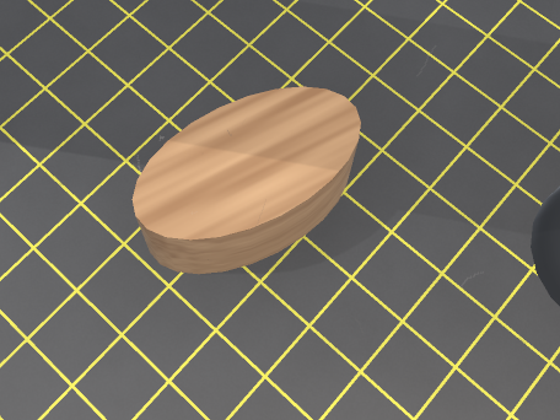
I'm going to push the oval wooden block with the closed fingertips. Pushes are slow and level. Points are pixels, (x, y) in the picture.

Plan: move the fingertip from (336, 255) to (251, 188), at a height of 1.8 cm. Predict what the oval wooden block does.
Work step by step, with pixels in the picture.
In the picture, it goes mostly left.
The center of mass is at (249, 182).
The push's line passes through the center of mass.
Pushing left, through the center of mass, slides it with almost no turn.
Answer: It slides along with almost no turn.
